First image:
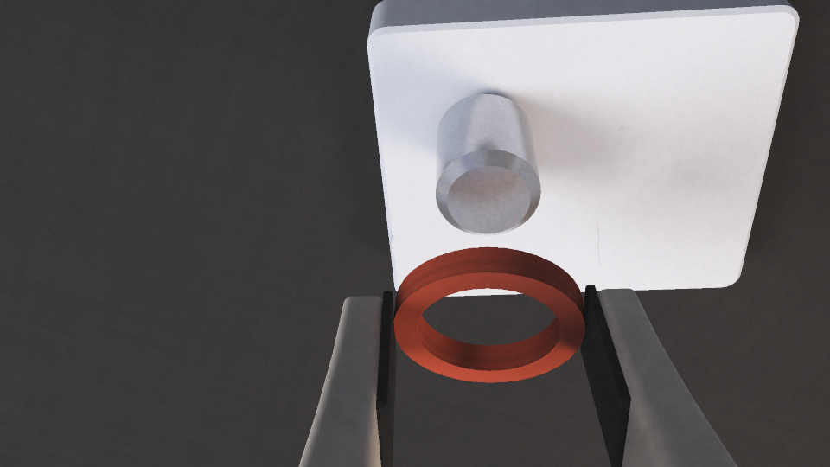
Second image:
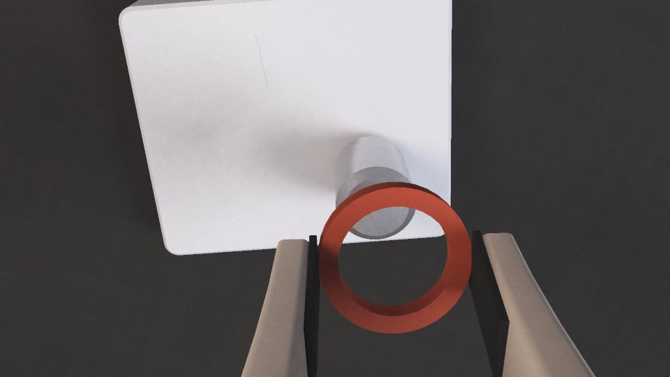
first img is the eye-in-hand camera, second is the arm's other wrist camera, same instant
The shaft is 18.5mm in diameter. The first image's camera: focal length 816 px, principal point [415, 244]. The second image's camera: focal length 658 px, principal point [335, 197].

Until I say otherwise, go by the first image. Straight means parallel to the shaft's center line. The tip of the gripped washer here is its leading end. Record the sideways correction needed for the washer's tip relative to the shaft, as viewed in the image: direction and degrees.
Left, 3°
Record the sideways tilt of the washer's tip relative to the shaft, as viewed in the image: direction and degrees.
Right, 3°
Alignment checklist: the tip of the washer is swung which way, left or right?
right
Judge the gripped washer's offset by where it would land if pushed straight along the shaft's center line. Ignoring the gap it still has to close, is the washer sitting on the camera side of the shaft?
No
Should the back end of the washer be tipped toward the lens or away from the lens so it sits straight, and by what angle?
Toward the lens, 11°
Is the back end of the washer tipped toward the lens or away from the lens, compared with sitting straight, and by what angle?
Away from the lens, 11°
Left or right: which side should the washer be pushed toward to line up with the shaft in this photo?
right
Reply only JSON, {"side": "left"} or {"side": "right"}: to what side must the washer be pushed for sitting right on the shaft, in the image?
{"side": "right"}
